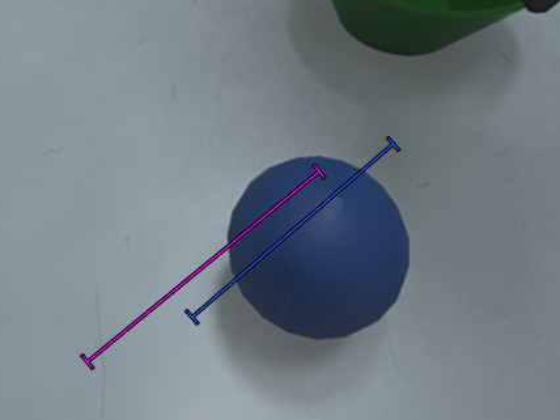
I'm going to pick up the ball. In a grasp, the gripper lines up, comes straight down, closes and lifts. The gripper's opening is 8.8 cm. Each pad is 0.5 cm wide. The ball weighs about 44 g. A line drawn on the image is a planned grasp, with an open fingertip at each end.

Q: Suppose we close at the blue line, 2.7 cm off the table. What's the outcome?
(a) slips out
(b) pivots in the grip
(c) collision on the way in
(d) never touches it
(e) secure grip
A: e
